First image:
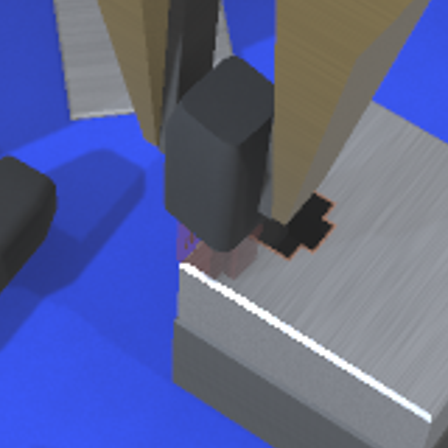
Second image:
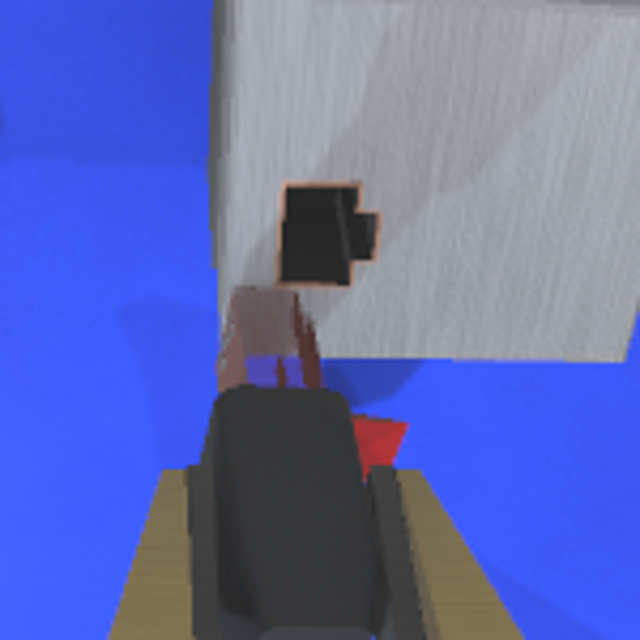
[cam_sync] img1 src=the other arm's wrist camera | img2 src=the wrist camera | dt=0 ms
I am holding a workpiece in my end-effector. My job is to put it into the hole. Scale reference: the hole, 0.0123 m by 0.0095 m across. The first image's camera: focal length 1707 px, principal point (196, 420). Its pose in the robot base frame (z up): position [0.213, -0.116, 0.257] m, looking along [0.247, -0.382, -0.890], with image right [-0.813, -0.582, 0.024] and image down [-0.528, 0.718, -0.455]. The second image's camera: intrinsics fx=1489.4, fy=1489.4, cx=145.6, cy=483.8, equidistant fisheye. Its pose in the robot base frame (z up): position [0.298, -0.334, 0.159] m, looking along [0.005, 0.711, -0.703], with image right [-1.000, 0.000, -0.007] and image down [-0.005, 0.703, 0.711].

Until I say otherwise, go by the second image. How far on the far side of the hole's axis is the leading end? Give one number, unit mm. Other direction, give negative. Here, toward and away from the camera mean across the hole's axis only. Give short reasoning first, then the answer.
The second image: leading end at (255, 326), hole at (317, 235)
The first image: leading end at (218, 248), hole at (291, 219)
Let g be the gap along the axis, d the offset away from the second image's camera, and s the offset to the right in the second image
s ≈ -7.4 mm
In the second image it looks 8.5 mm out along the axis: 0.59 g + 0.81 d + 0.03 s = 8.5
In the first image it looks -5.6 mm out along the axis: 0.56 g - 0.78 d - 0.28 s = -5.6
Solving: g = 0.6 mm, d = 10.3 mm
=> +10.3
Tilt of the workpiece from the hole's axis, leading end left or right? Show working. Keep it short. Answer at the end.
Leading end at (255, 326)
30 mm back along its center line: (291, 555)
If it were straight, that would be at (270, 539)
The difference has a component of 18.6 px right
At about 11.05 px/mm, that's 18.6 / 11.05 = 1.7 mm
Its tail end leans asin(1.7 / 30) = 3° that way, so its leading end points left
=> Left
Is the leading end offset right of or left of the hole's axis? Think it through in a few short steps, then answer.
Leading end at (255, 326), hole at (317, 235)
Gap along the axis ≈ 0.7 mm
Pushed straight in, it lands at (254, 322)
Its miss has a component of 71.9 px left
Scale that way ≈ 9.76 px/mm
Offset = 71.9 / 9.76 = 7.4 mm
=> Left
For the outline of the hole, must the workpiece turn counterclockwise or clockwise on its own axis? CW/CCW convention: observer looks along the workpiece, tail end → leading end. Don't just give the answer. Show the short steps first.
Across its leading end, its midline runs from (213, 324) to (296, 329)
Matched to the hole, that would run from (213, 328) to (296, 325)
So it's rolled about 7° clockwise
=> Counterclockwise
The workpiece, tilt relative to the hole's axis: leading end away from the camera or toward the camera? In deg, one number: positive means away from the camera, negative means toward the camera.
-5
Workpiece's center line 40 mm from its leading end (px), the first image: (232, 107)
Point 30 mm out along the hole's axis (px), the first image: (307, 97)
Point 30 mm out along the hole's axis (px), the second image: (345, 443)
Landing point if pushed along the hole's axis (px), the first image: (218, 250)
